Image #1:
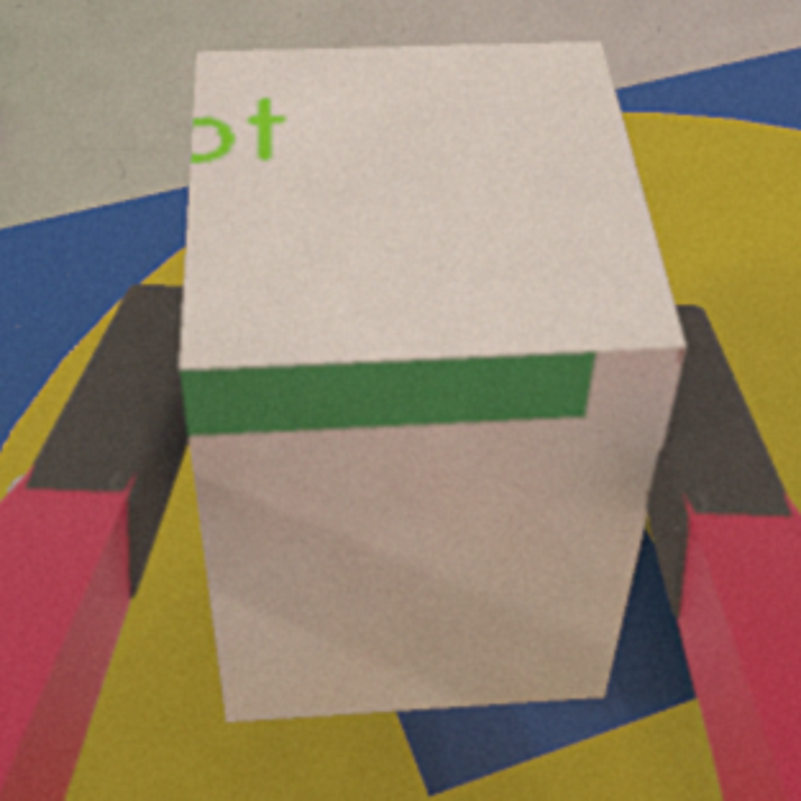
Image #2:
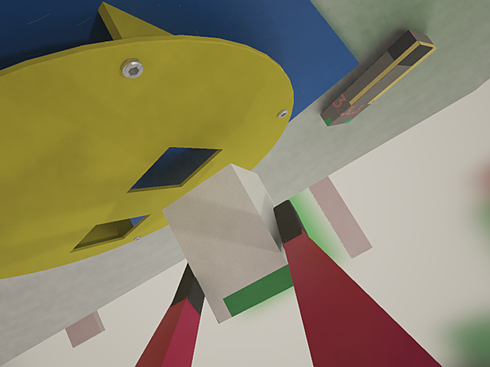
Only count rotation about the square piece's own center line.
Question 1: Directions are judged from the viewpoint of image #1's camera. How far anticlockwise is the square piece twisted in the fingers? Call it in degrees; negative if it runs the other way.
6

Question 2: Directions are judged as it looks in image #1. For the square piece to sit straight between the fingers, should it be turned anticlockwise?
no
